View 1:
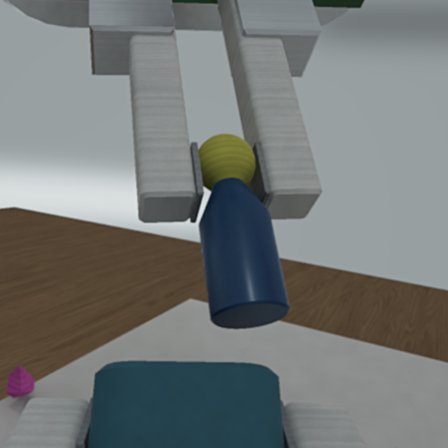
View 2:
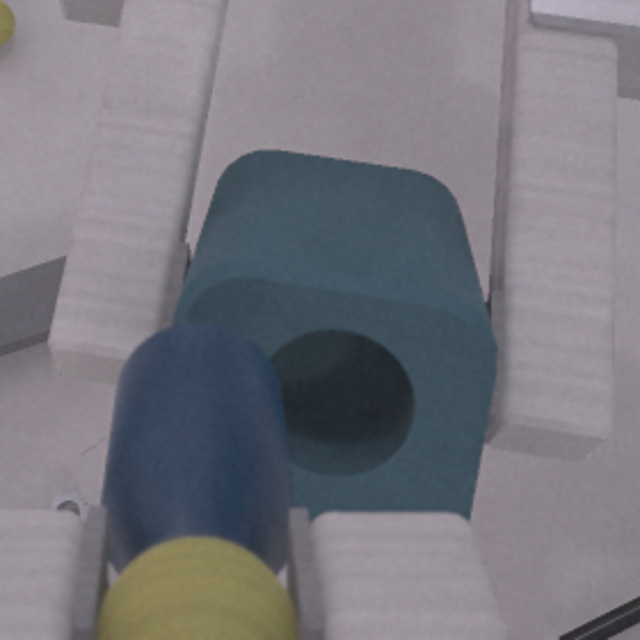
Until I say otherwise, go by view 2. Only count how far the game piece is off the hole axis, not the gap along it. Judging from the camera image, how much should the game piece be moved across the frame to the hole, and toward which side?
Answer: 14.5 mm toward the right

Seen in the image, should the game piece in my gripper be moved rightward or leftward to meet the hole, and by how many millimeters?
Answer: Rightward, 14.5 mm

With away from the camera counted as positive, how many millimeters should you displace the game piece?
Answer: 4.3 mm

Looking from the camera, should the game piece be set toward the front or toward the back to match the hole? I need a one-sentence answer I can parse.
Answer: It should be set toward the back.

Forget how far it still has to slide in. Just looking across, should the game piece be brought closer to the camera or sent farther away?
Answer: farther away

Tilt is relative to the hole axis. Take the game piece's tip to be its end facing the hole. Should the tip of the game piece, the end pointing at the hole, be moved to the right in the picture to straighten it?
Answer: Yes
